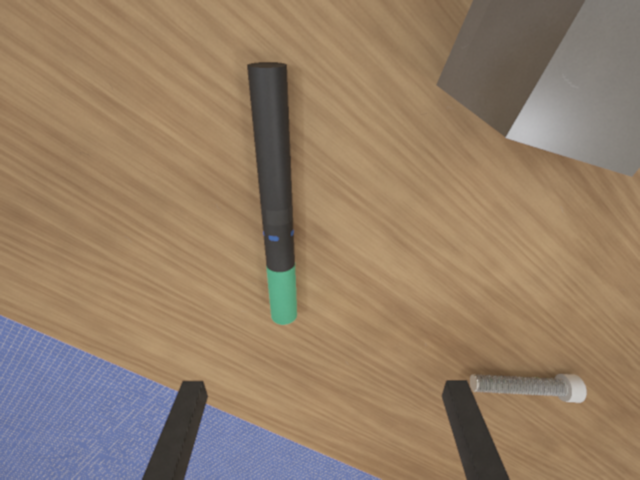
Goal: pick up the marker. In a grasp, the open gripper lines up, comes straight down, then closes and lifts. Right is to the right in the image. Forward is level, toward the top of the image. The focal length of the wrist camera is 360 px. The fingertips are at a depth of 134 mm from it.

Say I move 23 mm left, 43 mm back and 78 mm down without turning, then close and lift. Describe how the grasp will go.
It's held firmly, and lifts cleanly.
